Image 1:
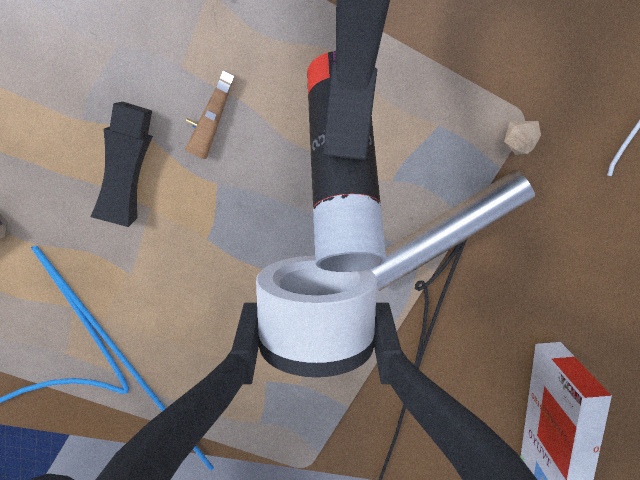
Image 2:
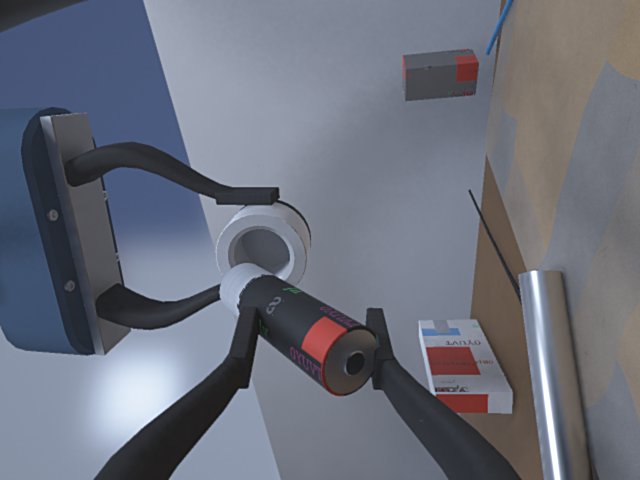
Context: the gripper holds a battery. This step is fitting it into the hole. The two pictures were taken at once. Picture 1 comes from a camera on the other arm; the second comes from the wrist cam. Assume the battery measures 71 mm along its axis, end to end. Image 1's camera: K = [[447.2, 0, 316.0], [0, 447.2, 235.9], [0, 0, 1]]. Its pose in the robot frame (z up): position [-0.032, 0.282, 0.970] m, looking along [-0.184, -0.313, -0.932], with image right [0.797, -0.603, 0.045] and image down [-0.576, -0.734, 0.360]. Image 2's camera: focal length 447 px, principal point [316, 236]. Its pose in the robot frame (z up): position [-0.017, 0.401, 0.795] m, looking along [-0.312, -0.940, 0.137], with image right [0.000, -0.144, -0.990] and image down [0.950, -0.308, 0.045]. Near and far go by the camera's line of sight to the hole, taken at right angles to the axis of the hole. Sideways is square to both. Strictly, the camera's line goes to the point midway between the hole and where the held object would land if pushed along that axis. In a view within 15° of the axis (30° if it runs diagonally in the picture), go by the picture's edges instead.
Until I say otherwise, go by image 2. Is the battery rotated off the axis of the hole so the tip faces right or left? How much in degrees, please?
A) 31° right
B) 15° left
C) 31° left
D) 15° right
C

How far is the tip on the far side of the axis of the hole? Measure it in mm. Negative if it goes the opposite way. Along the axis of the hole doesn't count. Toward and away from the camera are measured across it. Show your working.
Image 2: tip at [243, 287], hole at [260, 257]
Image 1: tip at [350, 263], hole at [316, 276]
Let g be the gap along the axis, d the offset away from image 2's camera, and s the offset to the right in image 2
s ≈ -0.8 mm
In image 2 it looks 13.9 mm out along the axis: 0.41 g + 0.91 d + 0.01 s = 13.9
In image 1 it looks 3.8 mm out along the axis: 0.92 g - 0.19 d + 0.35 s = 3.8
Solving: g = 6.9 mm, d = 12.2 mm
Answer: 12.2

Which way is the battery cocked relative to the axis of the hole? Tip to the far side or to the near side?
Far side
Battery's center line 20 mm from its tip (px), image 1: [346, 201]
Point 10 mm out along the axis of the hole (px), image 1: [316, 246]
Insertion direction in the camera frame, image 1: [0.00, 0.95, 0.31]
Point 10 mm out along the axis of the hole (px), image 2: [256, 267]
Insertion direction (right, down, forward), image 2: [0.06, -0.33, 0.94]
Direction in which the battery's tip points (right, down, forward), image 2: [-0.56, -0.20, 0.80]
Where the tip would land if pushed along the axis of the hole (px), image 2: [247, 280]
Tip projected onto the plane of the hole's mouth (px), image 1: [350, 284]

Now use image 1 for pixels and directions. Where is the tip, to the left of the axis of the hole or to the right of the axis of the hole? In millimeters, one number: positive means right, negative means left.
10.5

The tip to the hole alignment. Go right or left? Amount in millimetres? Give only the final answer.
10.5 mm left
